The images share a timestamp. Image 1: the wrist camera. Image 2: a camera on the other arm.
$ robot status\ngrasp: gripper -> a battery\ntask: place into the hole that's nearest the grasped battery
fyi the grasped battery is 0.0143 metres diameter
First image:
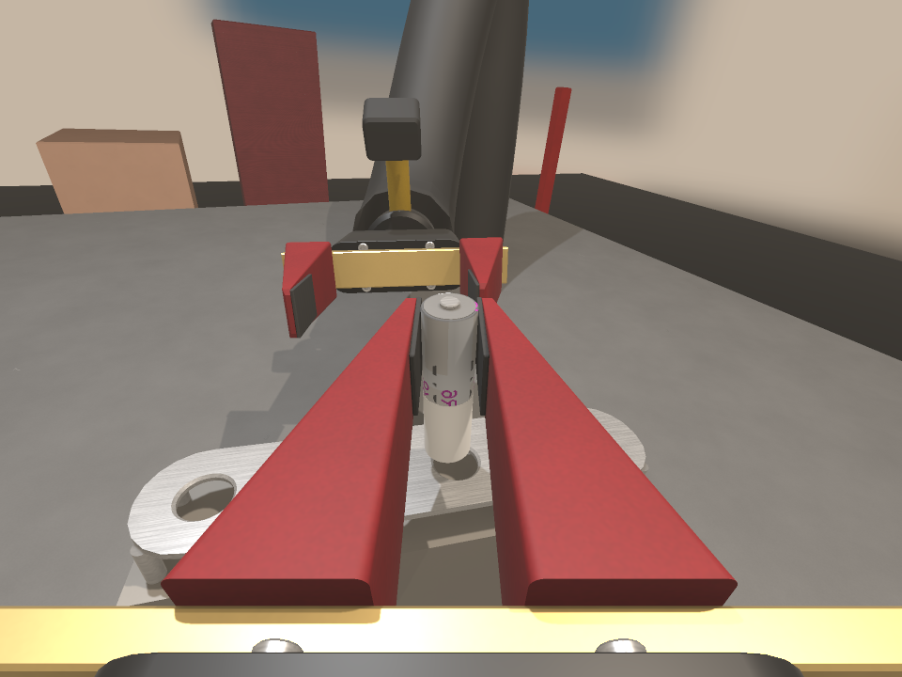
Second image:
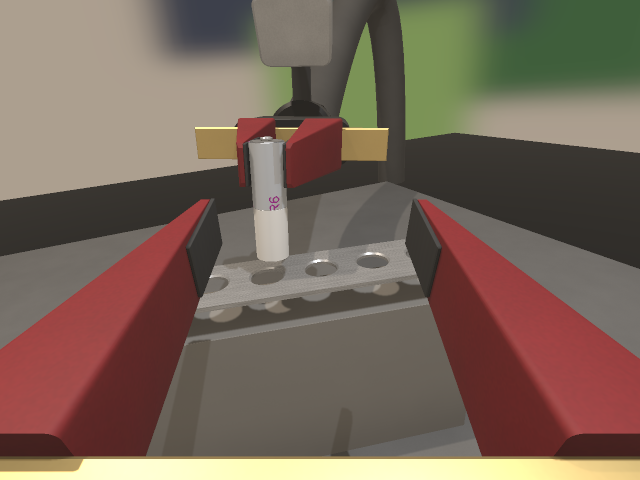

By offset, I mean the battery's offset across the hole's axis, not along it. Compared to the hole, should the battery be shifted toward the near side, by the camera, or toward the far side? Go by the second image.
Toward the near side, 1 mm.
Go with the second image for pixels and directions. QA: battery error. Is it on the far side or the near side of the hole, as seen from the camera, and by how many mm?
Far side, 1 mm
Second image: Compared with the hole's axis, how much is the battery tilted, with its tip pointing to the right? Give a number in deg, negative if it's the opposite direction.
-3.8
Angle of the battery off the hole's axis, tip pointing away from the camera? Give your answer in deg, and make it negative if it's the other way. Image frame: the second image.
-2.0
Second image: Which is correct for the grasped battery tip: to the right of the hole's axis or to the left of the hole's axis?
right
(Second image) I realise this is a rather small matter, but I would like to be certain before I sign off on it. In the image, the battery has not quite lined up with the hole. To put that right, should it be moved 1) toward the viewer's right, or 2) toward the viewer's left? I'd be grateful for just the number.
2
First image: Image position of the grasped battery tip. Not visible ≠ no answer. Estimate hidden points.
(447, 445)
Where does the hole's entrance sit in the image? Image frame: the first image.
(455, 460)
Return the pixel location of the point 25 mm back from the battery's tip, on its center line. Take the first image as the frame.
(448, 383)
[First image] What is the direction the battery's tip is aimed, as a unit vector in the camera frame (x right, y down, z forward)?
[-0.01, 0.83, 0.56]
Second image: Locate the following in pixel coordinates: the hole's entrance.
(267, 275)
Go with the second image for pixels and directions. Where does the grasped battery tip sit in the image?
(273, 255)
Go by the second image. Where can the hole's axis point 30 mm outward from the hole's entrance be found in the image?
(258, 212)
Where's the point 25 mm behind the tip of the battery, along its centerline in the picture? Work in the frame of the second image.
(270, 201)
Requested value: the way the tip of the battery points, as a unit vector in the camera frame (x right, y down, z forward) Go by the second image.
[0.01, 0.94, 0.35]
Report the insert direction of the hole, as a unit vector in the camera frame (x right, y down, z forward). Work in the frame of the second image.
[0.07, 0.92, 0.39]
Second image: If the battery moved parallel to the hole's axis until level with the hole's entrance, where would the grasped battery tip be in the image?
(275, 272)
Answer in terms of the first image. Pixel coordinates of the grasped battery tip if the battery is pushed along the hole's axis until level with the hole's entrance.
(445, 465)
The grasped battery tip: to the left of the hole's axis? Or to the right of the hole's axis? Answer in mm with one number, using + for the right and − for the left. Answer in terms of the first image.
-3
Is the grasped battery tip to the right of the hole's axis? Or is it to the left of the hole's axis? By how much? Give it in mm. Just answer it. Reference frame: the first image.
3 mm left
